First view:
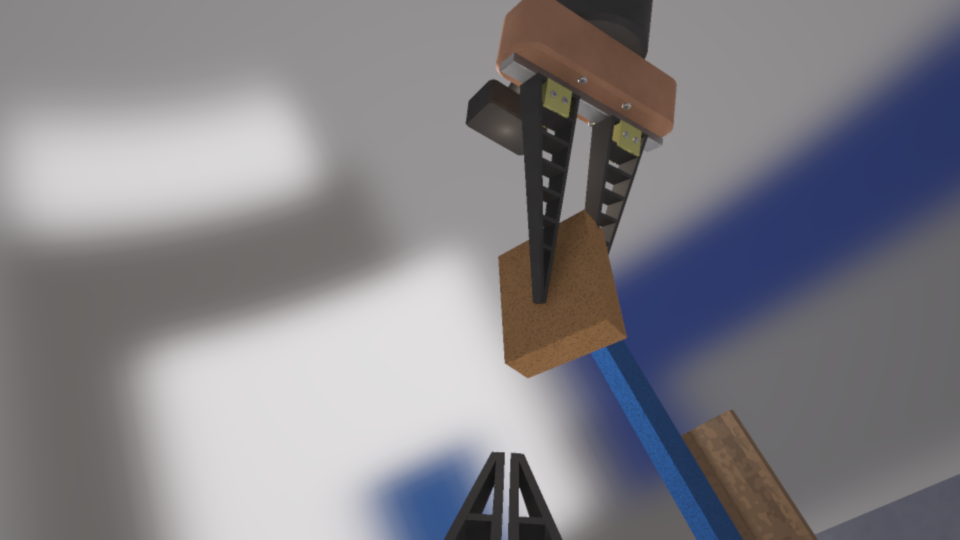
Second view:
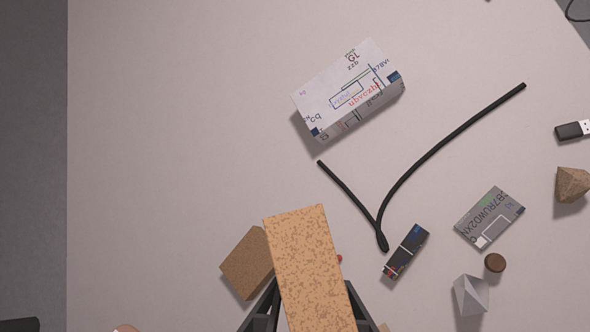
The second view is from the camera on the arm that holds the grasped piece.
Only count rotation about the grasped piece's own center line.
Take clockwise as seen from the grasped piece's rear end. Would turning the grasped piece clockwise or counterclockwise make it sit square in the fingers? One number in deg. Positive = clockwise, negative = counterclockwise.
+18
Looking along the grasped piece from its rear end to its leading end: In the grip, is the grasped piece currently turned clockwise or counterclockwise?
counterclockwise
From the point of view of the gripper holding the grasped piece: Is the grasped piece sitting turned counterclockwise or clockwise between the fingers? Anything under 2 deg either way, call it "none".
counterclockwise
